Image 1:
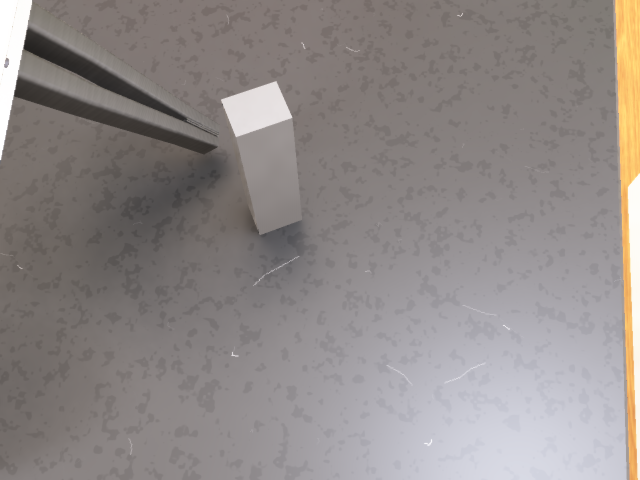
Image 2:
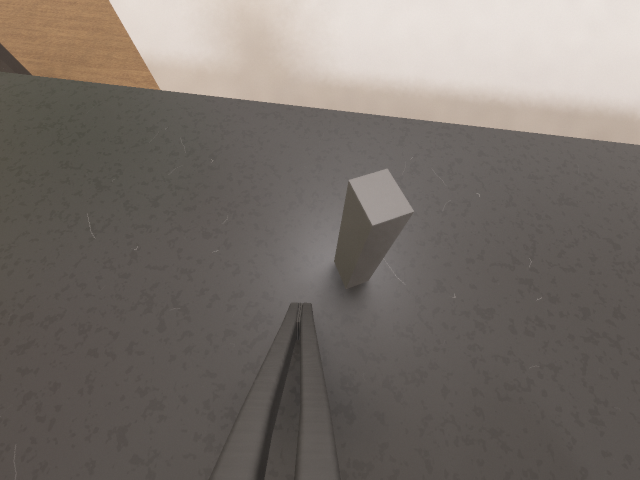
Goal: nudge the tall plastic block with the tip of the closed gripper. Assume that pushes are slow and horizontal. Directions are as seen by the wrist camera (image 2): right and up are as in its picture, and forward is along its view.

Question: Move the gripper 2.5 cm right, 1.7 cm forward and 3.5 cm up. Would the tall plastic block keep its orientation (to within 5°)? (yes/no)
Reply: no
